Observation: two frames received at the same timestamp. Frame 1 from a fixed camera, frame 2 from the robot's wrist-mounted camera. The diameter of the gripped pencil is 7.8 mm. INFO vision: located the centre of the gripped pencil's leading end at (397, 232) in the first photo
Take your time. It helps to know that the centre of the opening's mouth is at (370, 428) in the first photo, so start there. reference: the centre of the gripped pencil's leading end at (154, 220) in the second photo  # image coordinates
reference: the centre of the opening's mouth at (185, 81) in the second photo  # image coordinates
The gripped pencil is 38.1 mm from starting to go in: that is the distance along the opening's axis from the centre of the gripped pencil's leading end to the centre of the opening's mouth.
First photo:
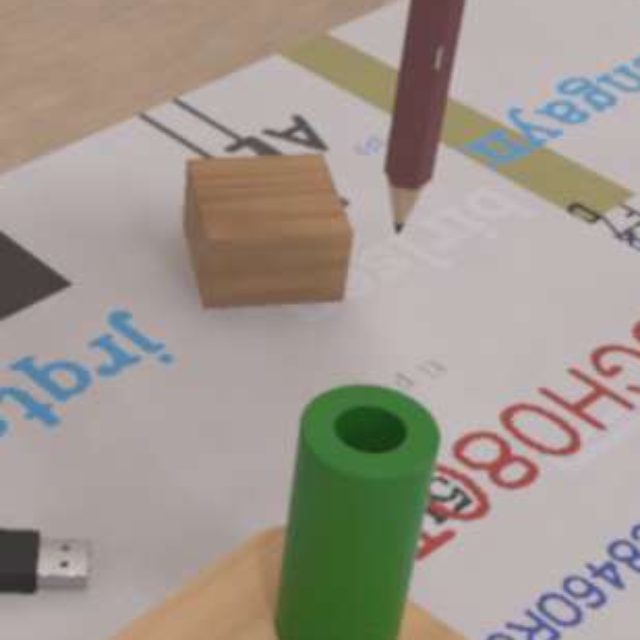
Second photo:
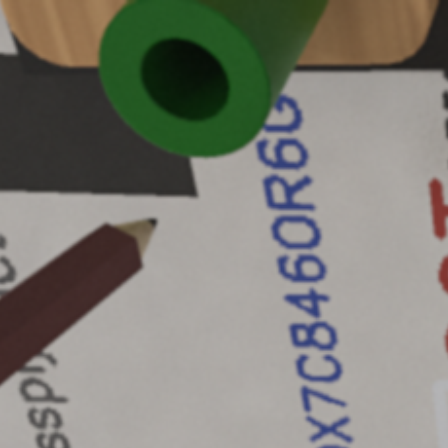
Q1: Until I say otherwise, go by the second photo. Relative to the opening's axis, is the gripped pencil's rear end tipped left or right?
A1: left
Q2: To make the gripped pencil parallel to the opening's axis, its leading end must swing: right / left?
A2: left
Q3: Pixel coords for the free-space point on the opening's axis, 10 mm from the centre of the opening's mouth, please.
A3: (168, 106)
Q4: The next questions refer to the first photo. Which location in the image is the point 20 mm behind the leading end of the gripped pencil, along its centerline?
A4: (413, 141)
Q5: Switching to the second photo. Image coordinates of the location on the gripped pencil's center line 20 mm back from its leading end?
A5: (89, 271)
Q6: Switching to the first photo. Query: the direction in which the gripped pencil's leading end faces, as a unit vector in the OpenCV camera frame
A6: [0.03, 0.62, 0.78]
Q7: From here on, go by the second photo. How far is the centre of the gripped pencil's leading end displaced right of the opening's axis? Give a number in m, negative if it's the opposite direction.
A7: +0.0041
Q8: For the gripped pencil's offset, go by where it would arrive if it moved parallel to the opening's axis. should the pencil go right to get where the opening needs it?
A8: no
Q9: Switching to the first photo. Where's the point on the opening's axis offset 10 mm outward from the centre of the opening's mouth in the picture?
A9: (377, 385)
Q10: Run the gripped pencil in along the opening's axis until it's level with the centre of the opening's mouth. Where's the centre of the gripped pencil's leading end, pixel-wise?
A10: (368, 405)
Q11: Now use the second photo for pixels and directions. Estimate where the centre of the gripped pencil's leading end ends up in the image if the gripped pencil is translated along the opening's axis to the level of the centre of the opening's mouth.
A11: (220, 110)
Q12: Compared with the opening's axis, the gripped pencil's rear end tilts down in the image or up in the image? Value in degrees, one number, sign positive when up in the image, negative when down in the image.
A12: +8
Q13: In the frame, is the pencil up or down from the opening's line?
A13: It's down from the line in the frame.
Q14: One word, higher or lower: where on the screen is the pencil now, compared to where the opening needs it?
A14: lower
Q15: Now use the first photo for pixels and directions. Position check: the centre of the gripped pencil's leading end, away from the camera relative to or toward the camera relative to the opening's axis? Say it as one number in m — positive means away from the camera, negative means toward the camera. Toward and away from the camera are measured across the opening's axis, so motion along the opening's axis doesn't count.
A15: +0.0062
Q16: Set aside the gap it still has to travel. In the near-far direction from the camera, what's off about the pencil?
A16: It's too far from the camera.
